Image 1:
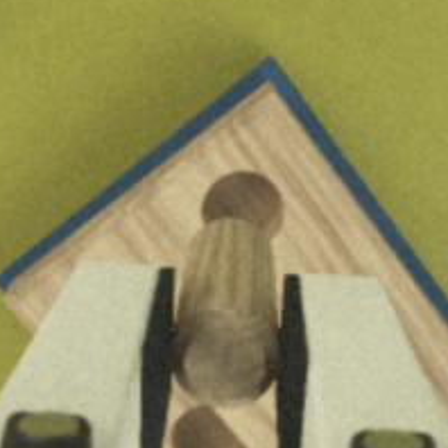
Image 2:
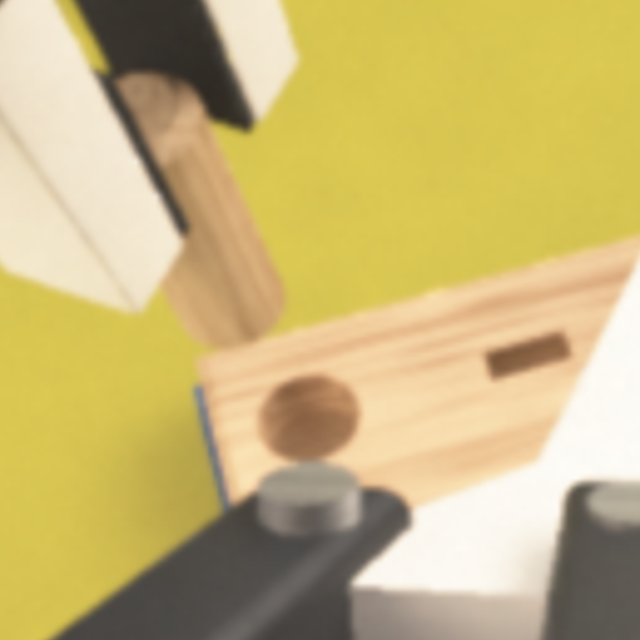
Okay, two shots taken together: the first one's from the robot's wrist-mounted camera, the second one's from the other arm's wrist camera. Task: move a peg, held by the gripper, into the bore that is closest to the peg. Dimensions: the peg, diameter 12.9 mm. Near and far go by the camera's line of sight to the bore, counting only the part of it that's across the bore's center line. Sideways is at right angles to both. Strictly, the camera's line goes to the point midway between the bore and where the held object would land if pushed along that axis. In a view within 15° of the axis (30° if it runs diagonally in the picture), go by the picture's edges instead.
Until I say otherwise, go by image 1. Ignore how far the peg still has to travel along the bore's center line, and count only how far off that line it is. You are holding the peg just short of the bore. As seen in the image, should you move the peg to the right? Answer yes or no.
Yes
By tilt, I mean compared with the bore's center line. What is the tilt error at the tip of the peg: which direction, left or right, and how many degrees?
Right, 3°
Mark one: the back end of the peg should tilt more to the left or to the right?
right
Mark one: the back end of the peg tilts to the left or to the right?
left
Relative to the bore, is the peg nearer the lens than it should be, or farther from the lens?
Nearer
